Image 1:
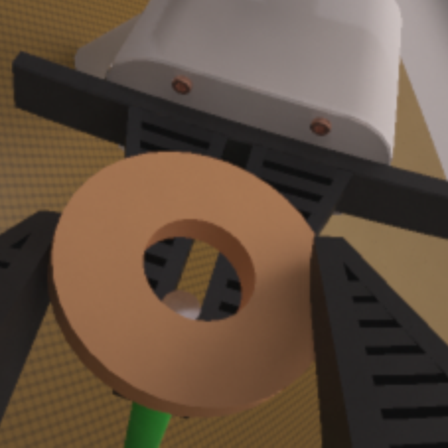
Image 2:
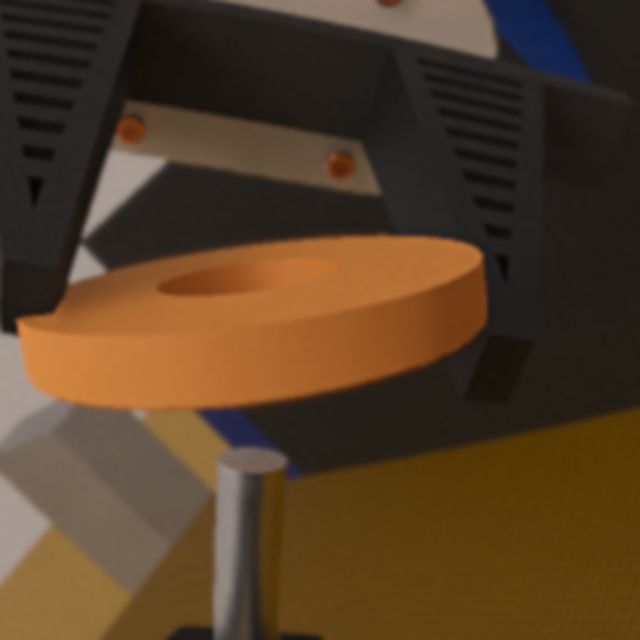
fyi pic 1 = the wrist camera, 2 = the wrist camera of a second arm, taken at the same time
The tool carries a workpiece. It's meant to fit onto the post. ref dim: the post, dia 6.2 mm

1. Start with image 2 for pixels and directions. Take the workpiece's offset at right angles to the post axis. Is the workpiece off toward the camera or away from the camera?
away from the camera
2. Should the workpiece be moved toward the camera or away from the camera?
toward the camera
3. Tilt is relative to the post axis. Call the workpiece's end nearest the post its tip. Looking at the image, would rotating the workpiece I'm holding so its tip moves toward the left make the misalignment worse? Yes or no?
No
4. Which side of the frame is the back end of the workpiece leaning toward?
Left
